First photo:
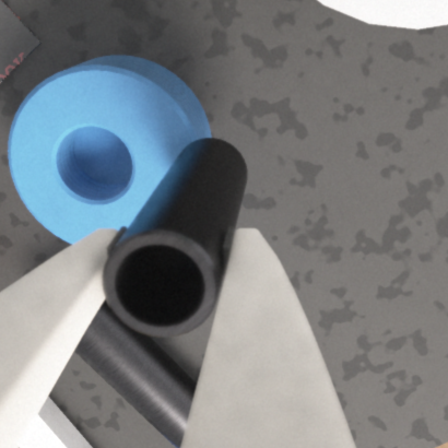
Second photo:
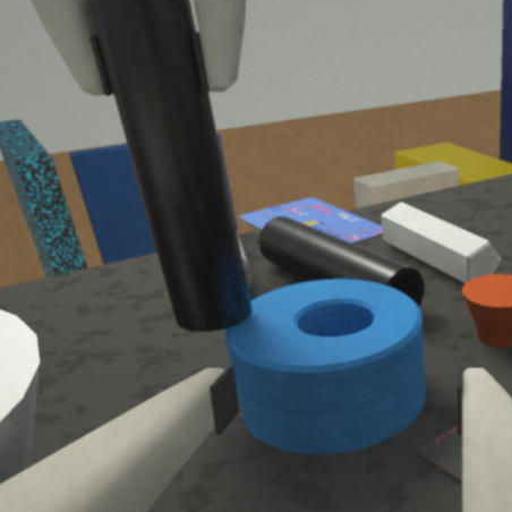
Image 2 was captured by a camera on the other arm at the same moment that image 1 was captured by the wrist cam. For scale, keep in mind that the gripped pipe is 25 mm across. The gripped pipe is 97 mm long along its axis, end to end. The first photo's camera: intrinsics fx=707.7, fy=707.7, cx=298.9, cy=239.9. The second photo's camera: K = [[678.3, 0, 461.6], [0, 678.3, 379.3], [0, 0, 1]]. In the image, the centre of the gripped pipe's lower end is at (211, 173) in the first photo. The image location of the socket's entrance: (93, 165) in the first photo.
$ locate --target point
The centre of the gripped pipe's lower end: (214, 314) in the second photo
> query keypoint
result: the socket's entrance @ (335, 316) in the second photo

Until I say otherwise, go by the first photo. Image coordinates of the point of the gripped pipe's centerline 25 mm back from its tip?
(202, 193)
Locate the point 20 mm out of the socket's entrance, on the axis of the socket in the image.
(76, 180)
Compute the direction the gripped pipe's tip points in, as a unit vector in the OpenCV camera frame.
[0.00, -0.34, 0.94]
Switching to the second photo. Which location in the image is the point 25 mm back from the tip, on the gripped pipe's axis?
(198, 244)
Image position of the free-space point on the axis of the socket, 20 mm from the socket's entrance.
(329, 262)
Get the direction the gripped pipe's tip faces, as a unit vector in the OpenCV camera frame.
[0.01, 0.83, 0.55]
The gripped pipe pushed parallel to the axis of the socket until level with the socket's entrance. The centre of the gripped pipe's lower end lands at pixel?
(216, 320)
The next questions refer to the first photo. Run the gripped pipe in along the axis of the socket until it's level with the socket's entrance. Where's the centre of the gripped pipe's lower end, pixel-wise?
(212, 171)
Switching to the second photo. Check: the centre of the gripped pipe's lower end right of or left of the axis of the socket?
left
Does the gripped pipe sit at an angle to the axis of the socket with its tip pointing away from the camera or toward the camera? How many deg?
1 degree away
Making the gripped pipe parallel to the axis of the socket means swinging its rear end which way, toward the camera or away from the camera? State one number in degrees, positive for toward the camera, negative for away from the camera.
-1
